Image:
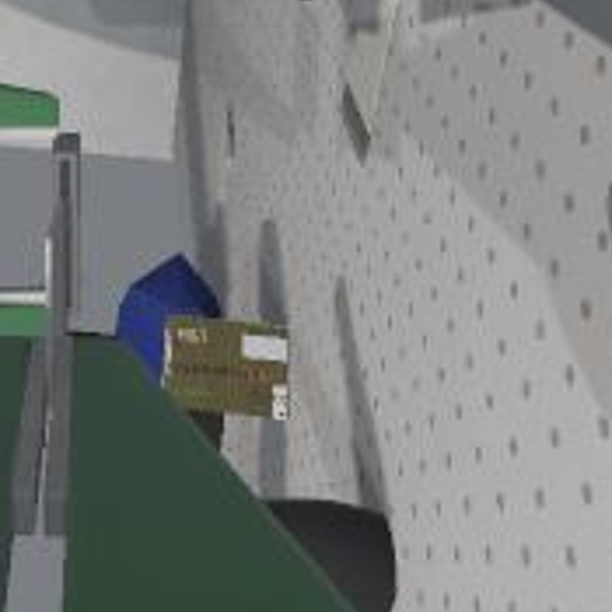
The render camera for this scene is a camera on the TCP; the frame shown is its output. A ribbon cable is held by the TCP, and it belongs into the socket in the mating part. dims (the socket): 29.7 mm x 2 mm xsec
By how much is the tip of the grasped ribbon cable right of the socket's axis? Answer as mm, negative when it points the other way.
0.4

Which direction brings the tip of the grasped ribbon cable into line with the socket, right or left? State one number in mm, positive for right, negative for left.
-0.4

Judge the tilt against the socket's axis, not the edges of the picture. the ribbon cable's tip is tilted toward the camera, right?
no

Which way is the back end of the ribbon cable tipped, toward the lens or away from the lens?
Toward the lens
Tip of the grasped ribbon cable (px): [65, 275]
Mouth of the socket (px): [66, 234]
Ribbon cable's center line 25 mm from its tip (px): [58, 308]
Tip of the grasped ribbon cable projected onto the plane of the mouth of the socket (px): [68, 232]
